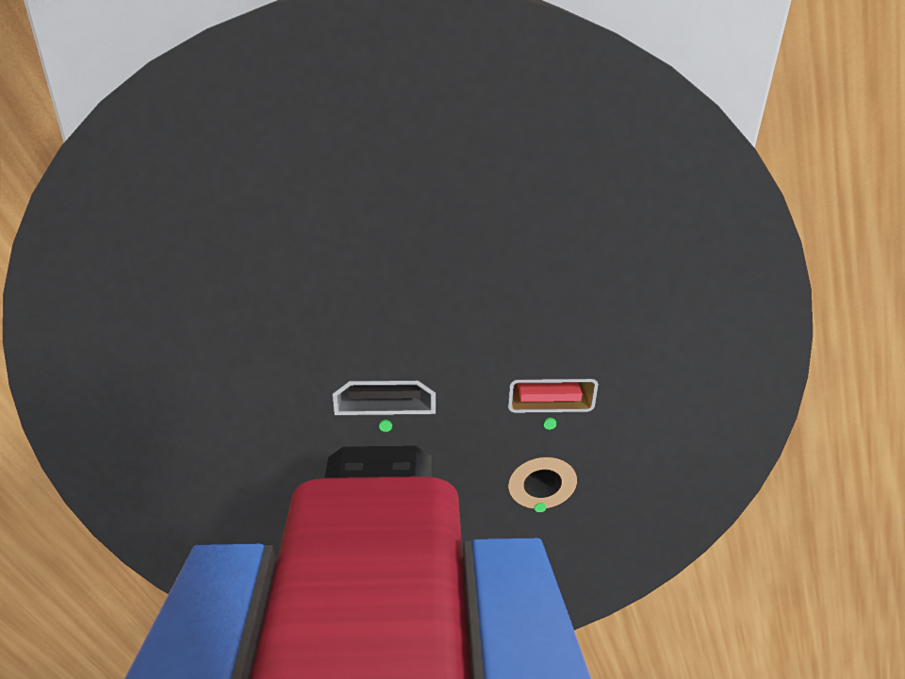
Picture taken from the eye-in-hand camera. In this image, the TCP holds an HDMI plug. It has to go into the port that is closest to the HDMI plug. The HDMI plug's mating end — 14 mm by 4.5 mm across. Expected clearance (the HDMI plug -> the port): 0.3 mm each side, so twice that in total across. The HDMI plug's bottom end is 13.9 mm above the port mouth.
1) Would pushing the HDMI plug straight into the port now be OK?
Yes. It's lined up and straight, so guide it straight in.
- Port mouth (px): (384, 397)
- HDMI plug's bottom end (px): (380, 457)
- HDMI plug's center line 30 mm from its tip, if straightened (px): (365, 659)
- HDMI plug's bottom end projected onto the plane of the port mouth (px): (384, 398)
